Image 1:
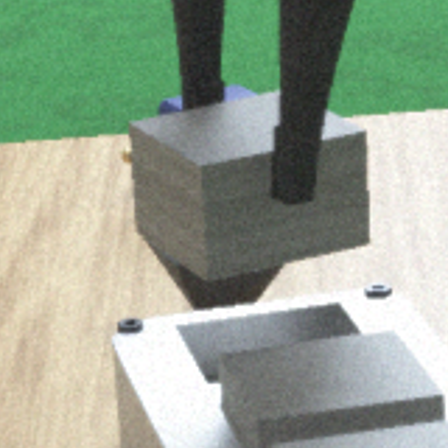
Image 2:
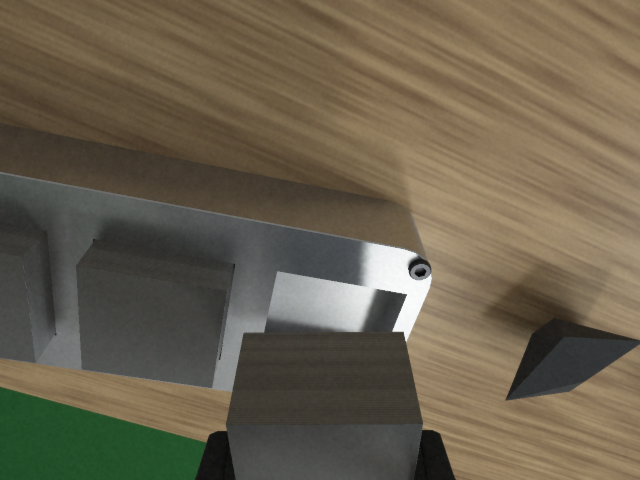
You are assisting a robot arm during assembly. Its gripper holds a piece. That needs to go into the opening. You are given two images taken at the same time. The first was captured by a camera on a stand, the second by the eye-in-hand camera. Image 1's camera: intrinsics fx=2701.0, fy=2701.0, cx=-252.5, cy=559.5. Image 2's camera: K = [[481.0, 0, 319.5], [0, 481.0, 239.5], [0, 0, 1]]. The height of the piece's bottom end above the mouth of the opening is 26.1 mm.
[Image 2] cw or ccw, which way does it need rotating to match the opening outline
cw
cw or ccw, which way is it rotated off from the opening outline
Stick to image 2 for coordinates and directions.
ccw
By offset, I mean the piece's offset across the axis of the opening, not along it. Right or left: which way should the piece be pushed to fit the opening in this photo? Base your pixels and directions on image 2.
It should be pushed to the right.
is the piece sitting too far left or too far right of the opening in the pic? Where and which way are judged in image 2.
too far left
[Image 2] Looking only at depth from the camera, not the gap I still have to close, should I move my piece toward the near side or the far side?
Toward the far side.
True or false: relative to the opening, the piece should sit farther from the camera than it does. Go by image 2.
True
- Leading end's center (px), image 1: x=250, y=238
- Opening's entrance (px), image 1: x=275, y=342
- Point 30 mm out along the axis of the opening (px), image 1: x=268, y=214
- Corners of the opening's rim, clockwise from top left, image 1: x=172, y=324, x=339, y=301, x=383, y=360, x=206, y=385
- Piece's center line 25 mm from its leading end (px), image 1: x=245, y=128
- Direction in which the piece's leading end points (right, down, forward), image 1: [0.13, 0.90, 0.43]
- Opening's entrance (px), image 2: x=328, y=331
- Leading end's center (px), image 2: x=324, y=386
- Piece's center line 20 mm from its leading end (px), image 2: x=324, y=457
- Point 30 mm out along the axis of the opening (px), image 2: x=330, y=412
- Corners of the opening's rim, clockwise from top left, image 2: x=277, y=271, x=407, y=294, x=371, y=383, x=256, y=365
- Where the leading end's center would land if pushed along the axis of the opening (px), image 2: x=322, y=318
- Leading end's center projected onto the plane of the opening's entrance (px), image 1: x=256, y=349
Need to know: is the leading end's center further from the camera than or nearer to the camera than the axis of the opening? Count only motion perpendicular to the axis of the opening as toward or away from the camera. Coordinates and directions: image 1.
Nearer
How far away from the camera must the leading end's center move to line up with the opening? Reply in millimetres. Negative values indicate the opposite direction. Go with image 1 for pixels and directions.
3.7
